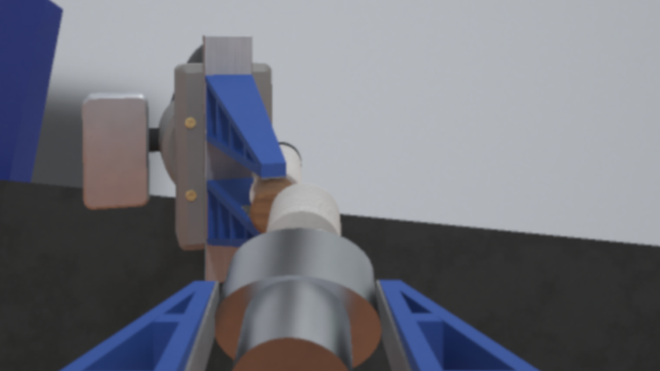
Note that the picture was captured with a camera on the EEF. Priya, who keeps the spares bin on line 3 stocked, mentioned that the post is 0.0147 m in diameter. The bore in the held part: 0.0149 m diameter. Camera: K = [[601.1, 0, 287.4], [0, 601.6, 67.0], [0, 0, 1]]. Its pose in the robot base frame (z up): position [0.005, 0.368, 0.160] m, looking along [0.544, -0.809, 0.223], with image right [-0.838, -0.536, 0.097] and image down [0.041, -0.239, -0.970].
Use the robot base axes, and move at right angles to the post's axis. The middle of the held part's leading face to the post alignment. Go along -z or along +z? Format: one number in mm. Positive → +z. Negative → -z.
-5.0
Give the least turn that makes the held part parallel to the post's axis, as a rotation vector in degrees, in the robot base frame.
[9, 6, 2]
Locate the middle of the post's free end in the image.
(273, 214)
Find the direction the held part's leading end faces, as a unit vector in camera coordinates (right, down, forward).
[0.06, -0.20, 0.98]
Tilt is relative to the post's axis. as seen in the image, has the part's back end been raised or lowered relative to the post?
it's been lowered.
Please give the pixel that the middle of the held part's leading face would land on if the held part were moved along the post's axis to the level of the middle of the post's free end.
(304, 200)
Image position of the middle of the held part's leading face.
(305, 215)
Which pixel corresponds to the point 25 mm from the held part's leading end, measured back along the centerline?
(301, 262)
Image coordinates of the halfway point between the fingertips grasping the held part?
(297, 300)
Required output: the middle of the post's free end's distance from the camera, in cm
18.9 cm
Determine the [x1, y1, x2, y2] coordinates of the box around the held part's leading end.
[270, 182, 339, 246]
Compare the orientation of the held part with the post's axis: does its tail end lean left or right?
Left
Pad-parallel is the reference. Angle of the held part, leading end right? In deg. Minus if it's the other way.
3
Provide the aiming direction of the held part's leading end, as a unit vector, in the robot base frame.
[0.47, -0.78, 0.42]
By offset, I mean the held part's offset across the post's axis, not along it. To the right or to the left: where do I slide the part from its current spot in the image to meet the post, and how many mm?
To the left, 9.3 mm
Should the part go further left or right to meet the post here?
left
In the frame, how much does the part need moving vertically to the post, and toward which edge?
4.3 mm, toward the bottom edge
